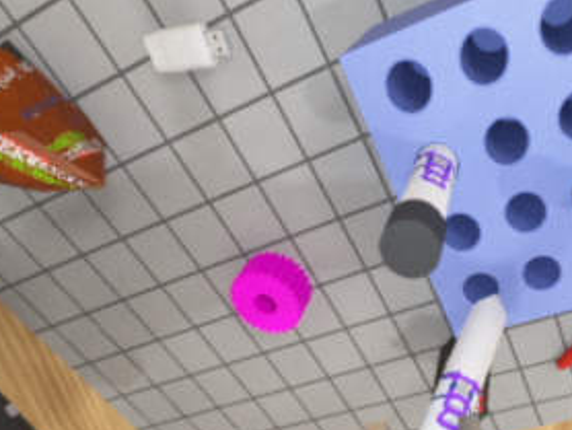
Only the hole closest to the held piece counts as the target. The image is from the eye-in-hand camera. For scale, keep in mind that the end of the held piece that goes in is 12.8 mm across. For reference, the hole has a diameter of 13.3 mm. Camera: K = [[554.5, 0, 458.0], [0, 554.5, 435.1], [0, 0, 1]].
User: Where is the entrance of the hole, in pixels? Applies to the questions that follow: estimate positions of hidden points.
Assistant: (480, 290)

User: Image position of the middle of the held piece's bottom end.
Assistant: (494, 298)

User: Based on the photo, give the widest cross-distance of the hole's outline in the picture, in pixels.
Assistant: 36 px

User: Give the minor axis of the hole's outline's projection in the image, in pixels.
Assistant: 32 px

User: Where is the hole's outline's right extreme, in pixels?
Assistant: (498, 292)

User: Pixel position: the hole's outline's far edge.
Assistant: (479, 306)

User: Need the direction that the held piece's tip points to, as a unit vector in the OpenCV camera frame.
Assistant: [0.25, -0.70, 0.67]

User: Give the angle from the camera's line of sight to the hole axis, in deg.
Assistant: 30°

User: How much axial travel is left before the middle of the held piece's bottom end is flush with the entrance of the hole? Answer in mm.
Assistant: 3 mm

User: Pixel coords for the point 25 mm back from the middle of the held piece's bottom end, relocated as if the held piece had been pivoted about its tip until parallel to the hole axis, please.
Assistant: (491, 337)

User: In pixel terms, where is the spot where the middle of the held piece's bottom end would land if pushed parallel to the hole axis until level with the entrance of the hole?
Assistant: (495, 293)

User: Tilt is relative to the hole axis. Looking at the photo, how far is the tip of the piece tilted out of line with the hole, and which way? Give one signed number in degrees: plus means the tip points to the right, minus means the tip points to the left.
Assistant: 10°

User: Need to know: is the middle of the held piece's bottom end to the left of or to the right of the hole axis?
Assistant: Right

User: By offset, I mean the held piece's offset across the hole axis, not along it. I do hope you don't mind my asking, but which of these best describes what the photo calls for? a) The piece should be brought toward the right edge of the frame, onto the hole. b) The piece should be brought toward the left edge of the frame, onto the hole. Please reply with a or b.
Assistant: b

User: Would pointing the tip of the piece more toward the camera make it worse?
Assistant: Yes

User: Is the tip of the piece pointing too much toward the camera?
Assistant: Yes
